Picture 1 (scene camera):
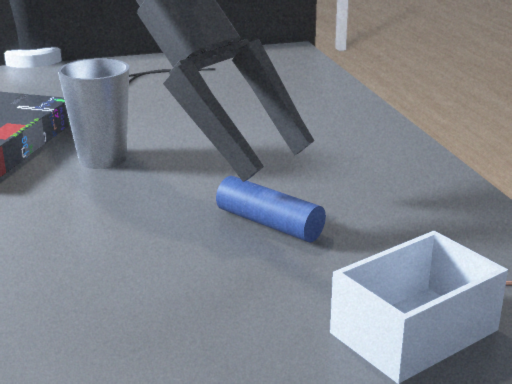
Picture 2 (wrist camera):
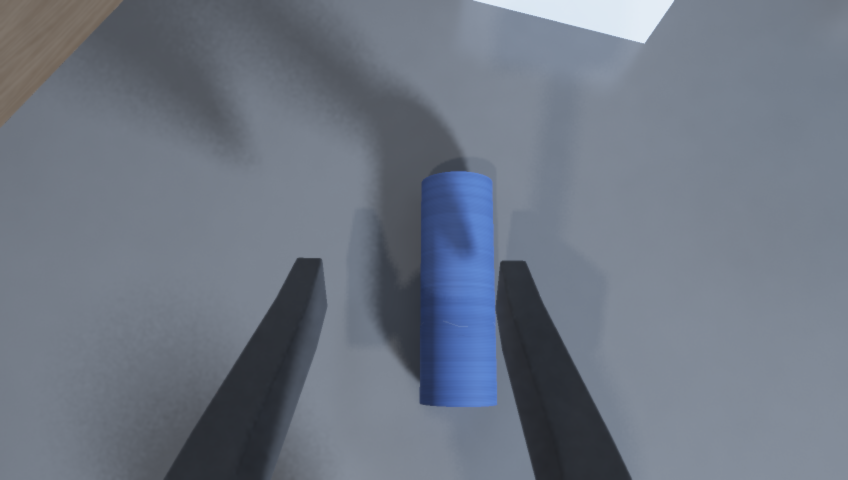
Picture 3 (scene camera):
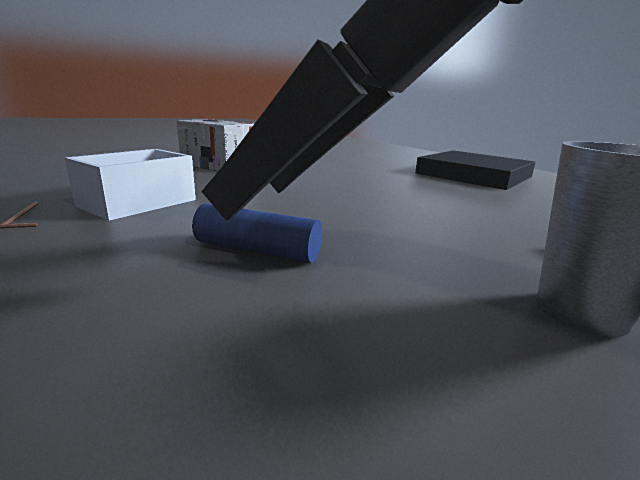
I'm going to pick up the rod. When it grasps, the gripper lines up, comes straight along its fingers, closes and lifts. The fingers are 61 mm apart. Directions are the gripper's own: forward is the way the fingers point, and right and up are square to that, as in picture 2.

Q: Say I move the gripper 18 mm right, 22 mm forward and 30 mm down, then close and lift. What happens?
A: It's held firmly, and lifts cleanly.

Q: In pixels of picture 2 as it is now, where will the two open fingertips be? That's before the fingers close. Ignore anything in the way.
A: (383, 309) and (529, 311)

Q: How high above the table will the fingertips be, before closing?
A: 15 mm

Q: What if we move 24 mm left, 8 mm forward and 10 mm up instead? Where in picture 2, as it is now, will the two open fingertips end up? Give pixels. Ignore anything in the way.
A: (259, 245) and (430, 248)

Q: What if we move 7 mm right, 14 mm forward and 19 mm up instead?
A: (345, 217) and (516, 219)

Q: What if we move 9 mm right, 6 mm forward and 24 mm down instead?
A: (356, 324) and (514, 326)
